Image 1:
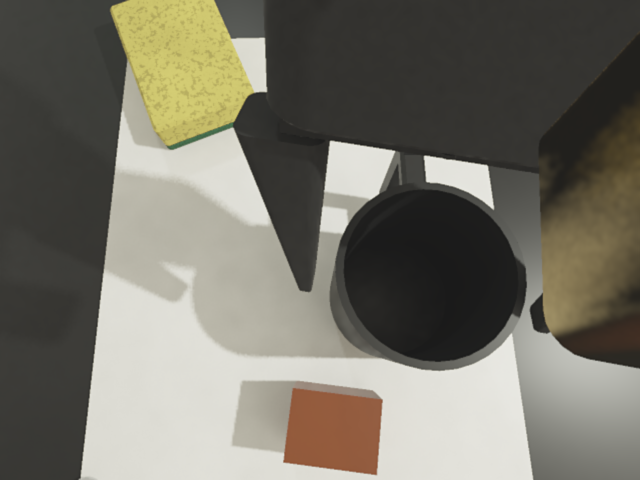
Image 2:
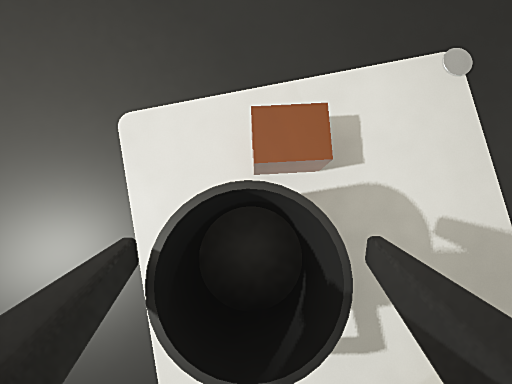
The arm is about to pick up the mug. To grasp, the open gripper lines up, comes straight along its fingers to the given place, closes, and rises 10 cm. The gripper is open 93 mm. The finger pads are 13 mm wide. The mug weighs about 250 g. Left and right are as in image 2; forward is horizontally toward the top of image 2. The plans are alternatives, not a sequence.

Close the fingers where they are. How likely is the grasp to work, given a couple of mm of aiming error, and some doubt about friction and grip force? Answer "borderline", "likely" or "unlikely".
likely

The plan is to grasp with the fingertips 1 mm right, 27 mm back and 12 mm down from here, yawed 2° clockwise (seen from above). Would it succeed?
Yes

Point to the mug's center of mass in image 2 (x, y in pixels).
(252, 275)

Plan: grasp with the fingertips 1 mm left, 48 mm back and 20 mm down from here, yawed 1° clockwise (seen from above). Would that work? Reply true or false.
true

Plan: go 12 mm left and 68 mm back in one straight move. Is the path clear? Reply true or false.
true

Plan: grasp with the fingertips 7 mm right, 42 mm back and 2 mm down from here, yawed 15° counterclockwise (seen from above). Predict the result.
It slips out as the fingers close.
